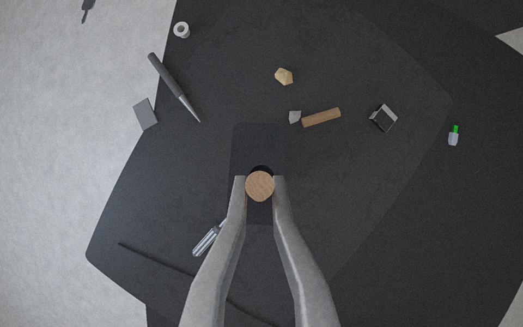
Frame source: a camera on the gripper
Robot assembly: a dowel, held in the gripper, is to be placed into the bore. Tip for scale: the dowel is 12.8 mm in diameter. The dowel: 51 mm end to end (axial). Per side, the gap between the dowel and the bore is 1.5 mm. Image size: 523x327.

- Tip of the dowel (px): [259, 191]
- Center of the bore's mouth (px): [261, 177]
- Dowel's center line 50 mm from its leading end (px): [259, 185]
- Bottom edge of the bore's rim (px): [261, 190]
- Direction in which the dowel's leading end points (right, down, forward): [0.00, 0.17, 0.99]
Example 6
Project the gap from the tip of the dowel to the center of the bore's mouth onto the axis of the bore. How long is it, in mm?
Can't tell exactly from nearly end-on: roughly 0 to 3 mm. A side view would help.
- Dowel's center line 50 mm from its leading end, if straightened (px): [259, 185]
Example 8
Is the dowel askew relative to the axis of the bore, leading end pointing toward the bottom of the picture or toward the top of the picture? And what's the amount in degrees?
0 degrees
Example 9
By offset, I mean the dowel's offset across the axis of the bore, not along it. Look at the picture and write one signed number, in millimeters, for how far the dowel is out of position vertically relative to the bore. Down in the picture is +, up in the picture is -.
+8.8 mm
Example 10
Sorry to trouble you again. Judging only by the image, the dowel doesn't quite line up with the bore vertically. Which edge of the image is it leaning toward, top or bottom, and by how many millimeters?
Bottom, 8.8 mm
